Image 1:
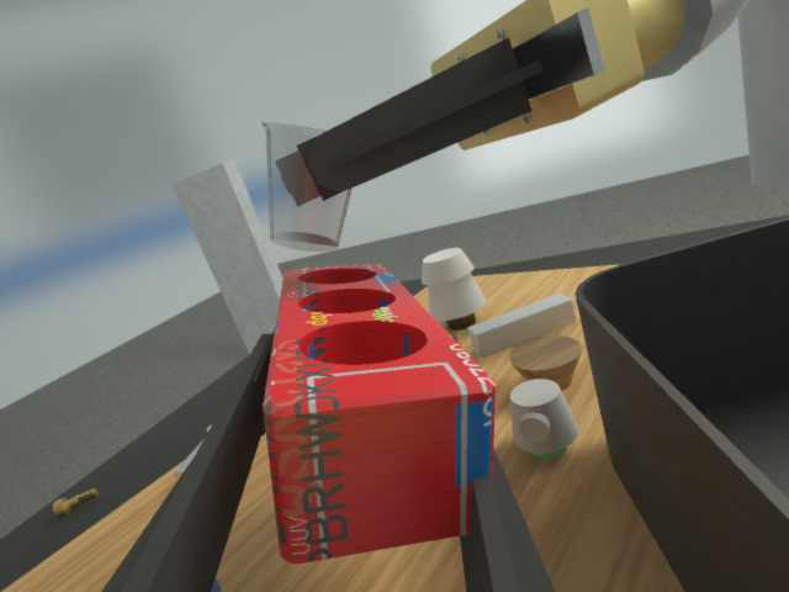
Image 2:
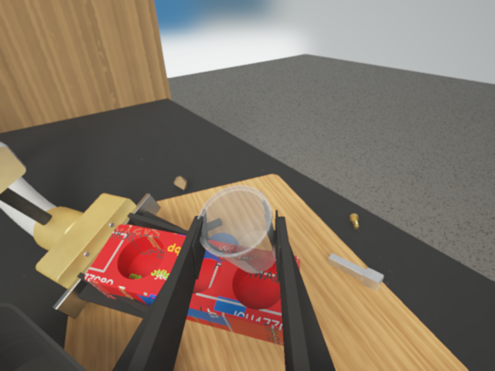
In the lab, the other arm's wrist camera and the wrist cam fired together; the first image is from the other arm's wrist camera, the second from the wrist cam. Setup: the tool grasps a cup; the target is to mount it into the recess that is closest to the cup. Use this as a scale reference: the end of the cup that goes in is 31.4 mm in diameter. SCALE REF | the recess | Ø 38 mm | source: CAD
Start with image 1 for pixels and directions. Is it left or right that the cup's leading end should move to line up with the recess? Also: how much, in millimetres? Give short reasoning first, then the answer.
Leading end at (304, 242), recess at (337, 275)
Gap along the axis ≈ 17.6 mm
Pushed straight in, it lands at (307, 279)
Its miss has a component of 30.2 px left
Scale that way ≈ 2.1 px/mm
Offset = 30.2 / 2.1 = 14.4 mm
Answer: right, 14.4 mm
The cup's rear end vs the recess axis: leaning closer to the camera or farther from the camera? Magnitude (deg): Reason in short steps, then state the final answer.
If it were straight, the cup would be seen about 83° from end-on
It's seen about 76° from end-on
Its rear end leans 83 - 76 = 7° closer to the camera, so its leading end points farther from the camera
Answer: closer, 7°
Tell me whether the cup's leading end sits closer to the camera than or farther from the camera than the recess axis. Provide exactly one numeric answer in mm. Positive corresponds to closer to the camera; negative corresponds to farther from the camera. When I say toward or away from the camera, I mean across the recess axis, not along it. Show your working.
Image 1: leading end at (304, 242), recess at (337, 275)
Image 2: leading end at (256, 250), recess at (258, 282)
Let g be the gap along the axis, d the offset away from image 1's camera, and s the offset to the right in image 1
s ≈ -14.4 mm
In image 1 it looks 16.4 mm out along the axis: 0.98 g + 0.2 d + 0.01 s = 16.4
In image 2 it looks 3.4 mm across the axis (right is positive): 0.87 d - 0.49 s = 3.4
Solving: g = 17.7 mm, d = -4.2 mm
Answer: 4.2
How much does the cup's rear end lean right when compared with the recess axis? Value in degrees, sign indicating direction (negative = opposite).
10
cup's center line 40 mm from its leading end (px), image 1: (313, 152)
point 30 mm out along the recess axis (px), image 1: (333, 213)
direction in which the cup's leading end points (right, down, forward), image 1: [-0.16, 0.92, 0.35]
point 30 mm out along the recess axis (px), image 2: (254, 262)
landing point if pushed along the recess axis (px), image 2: (258, 262)
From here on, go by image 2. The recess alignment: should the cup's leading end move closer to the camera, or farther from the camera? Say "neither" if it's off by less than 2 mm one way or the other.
closer
